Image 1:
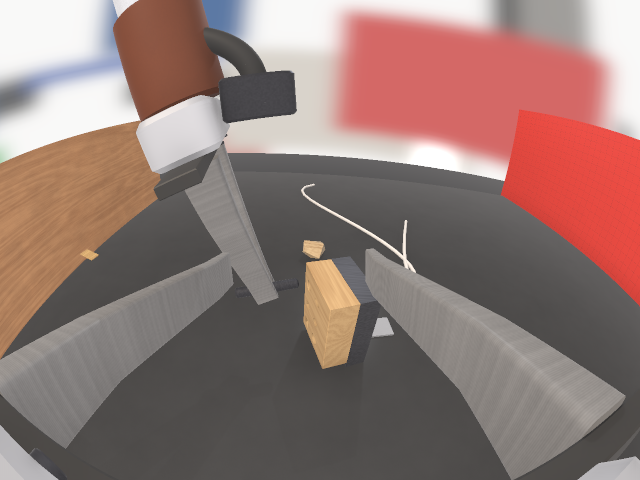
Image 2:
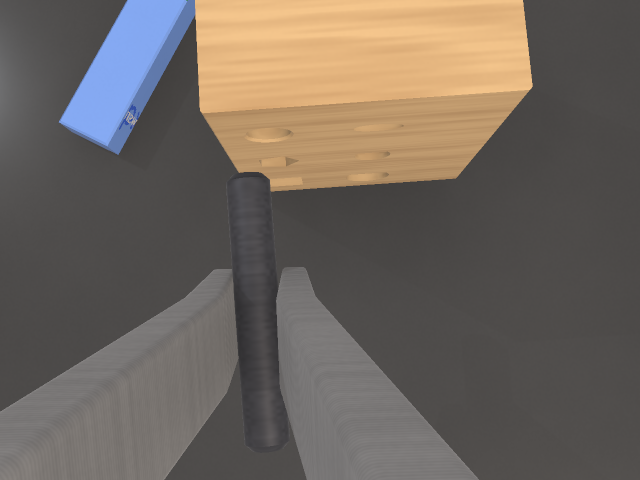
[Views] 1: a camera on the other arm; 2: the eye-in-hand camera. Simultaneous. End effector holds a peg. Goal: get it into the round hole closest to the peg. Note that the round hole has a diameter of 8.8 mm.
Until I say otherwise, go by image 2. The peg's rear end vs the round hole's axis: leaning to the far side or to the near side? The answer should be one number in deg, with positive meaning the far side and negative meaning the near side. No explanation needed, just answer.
+2
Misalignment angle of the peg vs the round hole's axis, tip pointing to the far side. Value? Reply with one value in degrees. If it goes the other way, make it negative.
-2
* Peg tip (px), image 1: (298, 282)
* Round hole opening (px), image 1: (308, 285)
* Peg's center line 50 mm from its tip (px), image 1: (237, 292)
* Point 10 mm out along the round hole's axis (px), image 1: (296, 287)
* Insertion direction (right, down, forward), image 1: [0.95, -0.10, 0.31]
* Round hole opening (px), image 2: (268, 135)
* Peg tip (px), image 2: (247, 174)
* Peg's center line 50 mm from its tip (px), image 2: (267, 437)
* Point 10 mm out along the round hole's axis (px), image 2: (271, 184)
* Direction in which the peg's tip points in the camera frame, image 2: [-0.08, -0.99, 0.09]
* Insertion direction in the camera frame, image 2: [-0.07, -0.99, 0.13]
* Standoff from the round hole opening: 7.9 mm
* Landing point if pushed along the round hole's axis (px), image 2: (245, 135)
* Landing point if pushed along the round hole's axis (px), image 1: (307, 281)
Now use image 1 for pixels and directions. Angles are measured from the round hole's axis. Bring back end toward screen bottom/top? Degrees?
Toward screen top, 2°
